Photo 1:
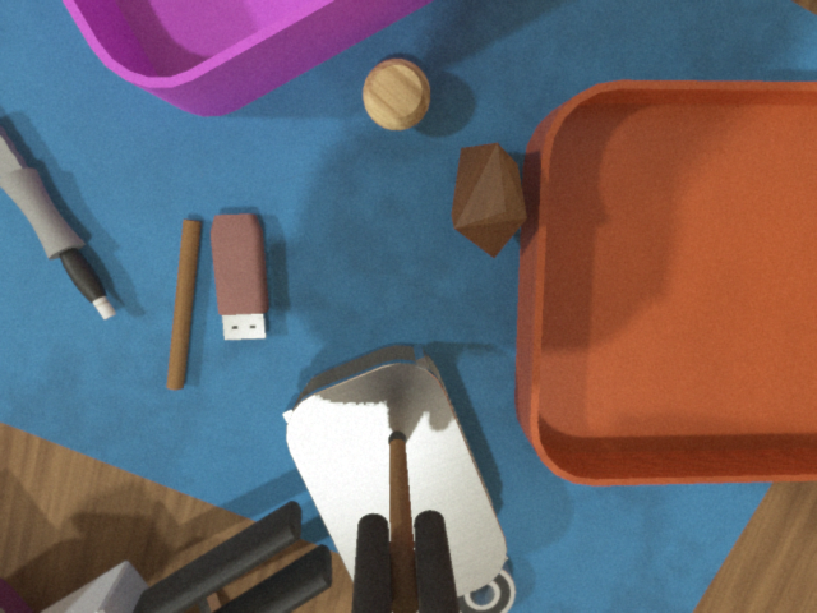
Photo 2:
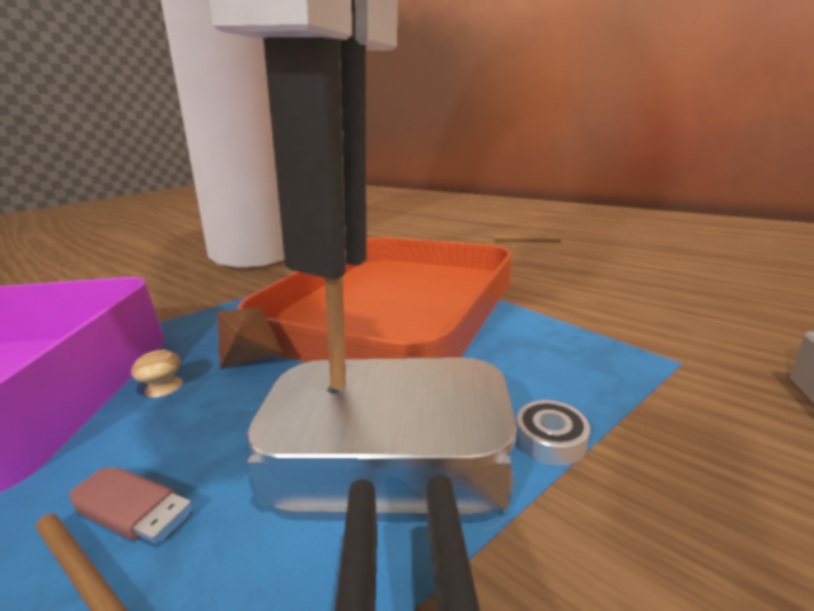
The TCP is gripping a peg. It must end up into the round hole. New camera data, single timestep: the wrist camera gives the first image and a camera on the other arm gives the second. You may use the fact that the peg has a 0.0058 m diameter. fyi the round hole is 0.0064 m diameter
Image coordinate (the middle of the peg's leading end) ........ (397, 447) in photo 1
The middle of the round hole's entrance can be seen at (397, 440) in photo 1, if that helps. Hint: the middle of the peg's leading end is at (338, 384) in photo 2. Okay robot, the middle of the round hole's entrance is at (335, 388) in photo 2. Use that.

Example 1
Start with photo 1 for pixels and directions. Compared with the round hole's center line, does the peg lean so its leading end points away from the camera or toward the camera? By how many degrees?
toward, 6°
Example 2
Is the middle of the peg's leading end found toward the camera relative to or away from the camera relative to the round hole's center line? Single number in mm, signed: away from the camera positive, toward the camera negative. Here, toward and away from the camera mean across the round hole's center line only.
1.4
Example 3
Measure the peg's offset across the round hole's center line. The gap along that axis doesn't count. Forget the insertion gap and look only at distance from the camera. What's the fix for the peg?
Move it toward the camera.
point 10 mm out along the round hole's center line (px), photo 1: (397, 454)
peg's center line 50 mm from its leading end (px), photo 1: (403, 568)
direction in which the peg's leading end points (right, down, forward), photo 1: [-0.05, -0.28, 0.96]
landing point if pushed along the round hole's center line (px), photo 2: (338, 389)
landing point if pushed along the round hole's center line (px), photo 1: (397, 444)
